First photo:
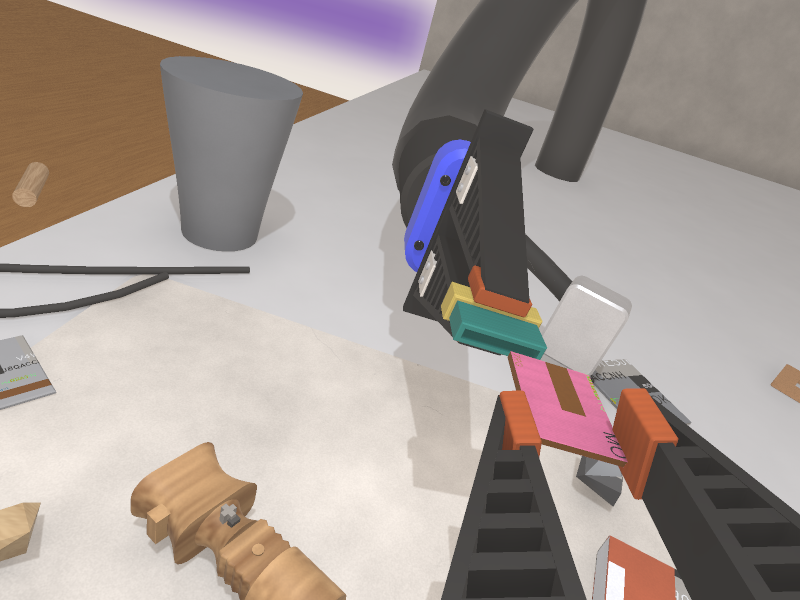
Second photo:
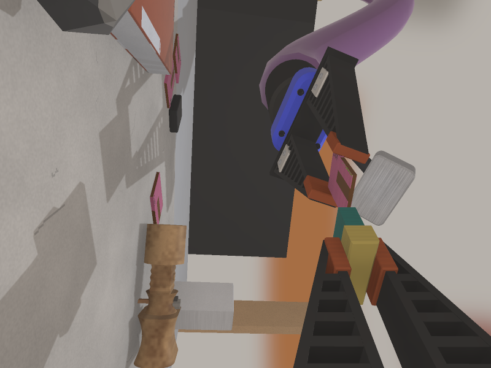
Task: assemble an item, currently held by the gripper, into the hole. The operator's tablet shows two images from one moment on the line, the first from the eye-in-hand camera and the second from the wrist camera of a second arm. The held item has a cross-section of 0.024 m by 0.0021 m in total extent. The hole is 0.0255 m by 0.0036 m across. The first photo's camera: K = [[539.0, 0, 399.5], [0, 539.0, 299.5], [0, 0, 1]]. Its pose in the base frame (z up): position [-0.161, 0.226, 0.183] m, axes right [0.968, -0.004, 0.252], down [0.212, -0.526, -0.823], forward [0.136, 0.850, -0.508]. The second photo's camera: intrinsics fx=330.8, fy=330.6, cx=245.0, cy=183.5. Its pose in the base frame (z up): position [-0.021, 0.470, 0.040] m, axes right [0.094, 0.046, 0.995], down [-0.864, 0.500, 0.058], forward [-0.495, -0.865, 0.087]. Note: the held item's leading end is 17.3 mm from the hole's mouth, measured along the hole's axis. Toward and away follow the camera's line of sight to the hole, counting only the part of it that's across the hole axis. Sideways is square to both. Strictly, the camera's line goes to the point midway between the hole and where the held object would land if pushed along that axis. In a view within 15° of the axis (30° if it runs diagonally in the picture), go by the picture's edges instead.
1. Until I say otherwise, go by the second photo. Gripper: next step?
Tilt the item's back end 2.2° right, pivoting on its leading end. Move the item 10 mm left and 3 mm away from the camera. Then push it straight in.
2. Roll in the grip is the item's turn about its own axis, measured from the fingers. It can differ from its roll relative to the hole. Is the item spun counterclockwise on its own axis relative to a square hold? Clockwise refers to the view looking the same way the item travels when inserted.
no
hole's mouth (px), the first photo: (500, 344)
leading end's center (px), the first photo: (548, 365)
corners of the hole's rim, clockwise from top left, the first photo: (465, 328), (540, 351), (535, 360), (460, 337)
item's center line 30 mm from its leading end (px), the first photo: (577, 445)
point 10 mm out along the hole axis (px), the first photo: (506, 363)
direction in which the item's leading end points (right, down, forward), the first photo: [0.02, -0.50, 0.86]
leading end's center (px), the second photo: (350, 198)
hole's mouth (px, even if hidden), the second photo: (341, 234)
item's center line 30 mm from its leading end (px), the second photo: (333, 169)
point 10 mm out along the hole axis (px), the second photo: (335, 220)
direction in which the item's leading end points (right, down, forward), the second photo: [0.03, 0.47, -0.88]
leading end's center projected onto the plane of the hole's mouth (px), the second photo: (361, 220)
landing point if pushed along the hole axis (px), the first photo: (533, 332)
